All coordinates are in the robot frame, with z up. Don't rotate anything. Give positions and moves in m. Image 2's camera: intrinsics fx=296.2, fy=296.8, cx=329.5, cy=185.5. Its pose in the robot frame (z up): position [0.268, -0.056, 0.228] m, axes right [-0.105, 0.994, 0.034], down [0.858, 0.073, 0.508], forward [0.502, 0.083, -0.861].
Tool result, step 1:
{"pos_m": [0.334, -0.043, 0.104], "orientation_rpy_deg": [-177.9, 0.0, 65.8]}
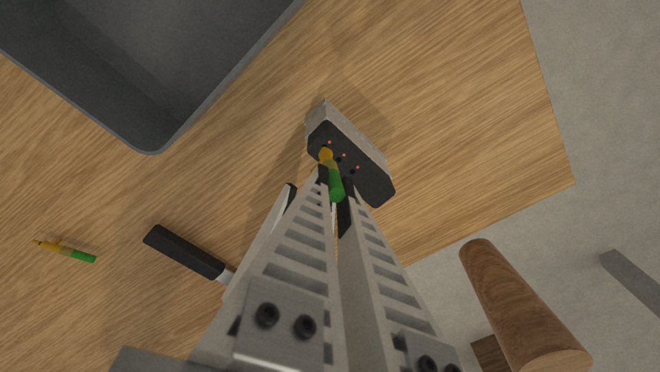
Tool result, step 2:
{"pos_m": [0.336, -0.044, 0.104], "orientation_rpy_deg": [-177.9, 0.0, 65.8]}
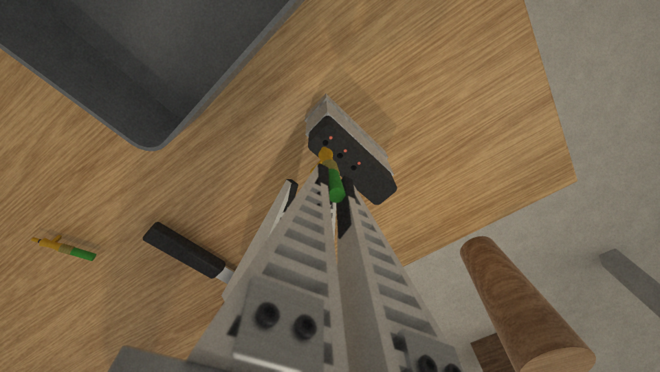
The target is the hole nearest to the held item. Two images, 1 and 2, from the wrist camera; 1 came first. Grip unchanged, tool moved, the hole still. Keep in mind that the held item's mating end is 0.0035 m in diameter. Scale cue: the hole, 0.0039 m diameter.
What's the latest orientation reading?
[-177.9, 0.0, 65.8]
